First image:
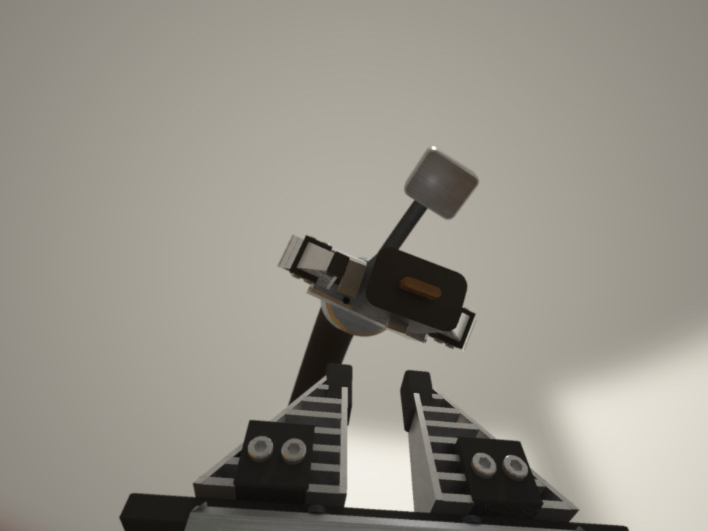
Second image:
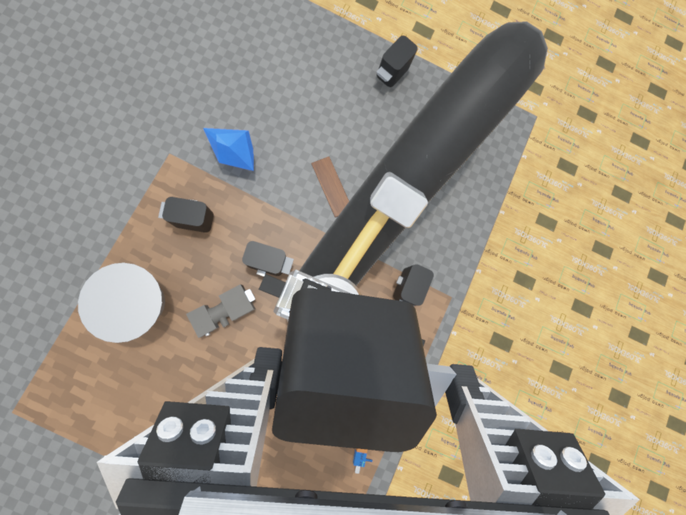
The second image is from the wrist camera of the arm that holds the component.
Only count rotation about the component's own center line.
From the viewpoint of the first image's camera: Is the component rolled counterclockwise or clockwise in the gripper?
counterclockwise
